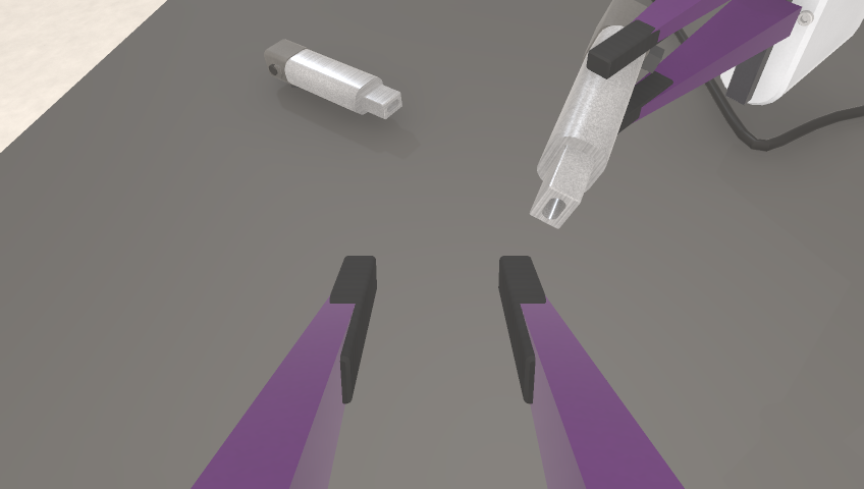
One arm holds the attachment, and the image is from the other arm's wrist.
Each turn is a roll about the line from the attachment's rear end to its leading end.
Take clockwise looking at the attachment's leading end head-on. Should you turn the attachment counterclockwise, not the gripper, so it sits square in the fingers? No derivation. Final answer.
yes
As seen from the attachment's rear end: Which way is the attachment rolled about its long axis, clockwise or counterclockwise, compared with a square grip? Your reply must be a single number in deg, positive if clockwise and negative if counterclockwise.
-20
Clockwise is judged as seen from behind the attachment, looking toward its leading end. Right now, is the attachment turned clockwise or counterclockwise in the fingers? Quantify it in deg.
20 degrees counterclockwise
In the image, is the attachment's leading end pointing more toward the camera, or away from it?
toward
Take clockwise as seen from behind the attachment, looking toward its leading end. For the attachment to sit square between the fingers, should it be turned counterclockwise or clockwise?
clockwise
